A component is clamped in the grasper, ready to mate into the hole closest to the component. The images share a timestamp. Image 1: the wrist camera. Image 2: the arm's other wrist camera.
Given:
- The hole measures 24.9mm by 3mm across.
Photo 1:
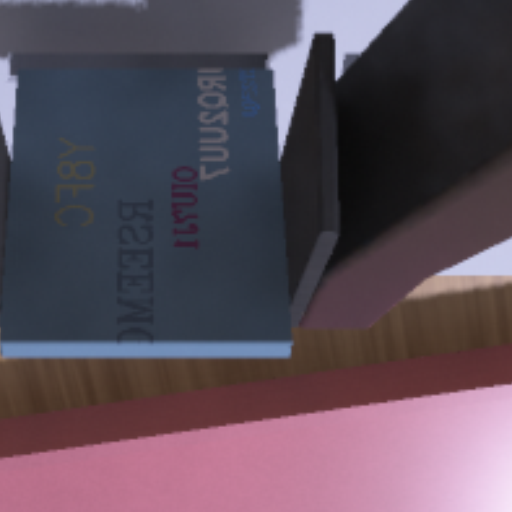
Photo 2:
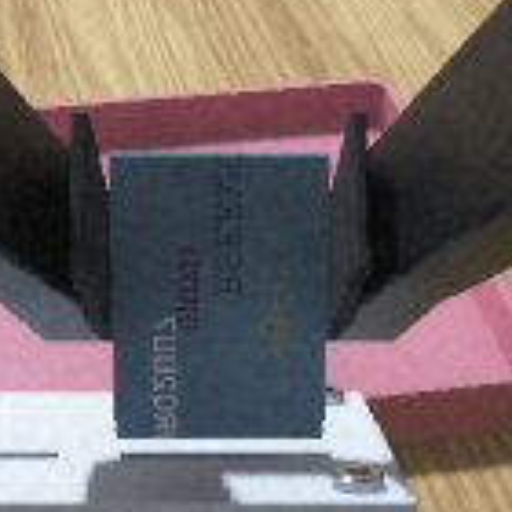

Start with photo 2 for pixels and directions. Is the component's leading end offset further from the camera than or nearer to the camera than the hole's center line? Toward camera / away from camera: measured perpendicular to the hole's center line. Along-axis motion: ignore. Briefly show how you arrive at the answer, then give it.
Photo 2: leading end at [219, 436], hole at [225, 454]
Photo 1: leading end at [145, 76], hole at [137, 67]
Let g be the gap along the axis, d the offset away from photo 2's camera, and s the offset to the right in photo 2
s ≈ -0.8 mm
In photo 2 it looks 2.2 mm out along the axis: 0.96 g + 0.28 d = 2.2
In photo 1 it looks 0.8 mm out along the axis: 0.68 g + 0.73 d = 0.8
Solving: g = 2.7 mm, d = -1.4 mm
=> Nearer
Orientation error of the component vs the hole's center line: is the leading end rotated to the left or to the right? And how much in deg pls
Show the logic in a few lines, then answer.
Leading end at [219, 436]
30 mm back along its center line: [219, 171]
If it were straight, that would be at [219, 171]
The difference has a component of 0.0 px to the left
At about 9.15 px/mm, that's 0.0 / 9.15 = 0.0 mm
Its tail end leans asin(0.0 / 30) = 0° that way
=> 0°
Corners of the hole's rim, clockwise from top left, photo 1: [7, 55], [267, 55], [265, 78], [9, 78]
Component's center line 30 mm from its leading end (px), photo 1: [145, 331]
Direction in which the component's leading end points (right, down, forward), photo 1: [0.00, -0.83, 0.55]
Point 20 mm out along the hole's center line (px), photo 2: [226, 284]
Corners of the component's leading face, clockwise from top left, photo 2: [116, 433], [322, 433], [324, 438], [114, 438]
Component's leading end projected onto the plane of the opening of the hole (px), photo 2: [219, 458]
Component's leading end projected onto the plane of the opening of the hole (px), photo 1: [145, 56]
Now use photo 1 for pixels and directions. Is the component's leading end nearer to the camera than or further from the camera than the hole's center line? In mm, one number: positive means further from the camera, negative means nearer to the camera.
-1.4
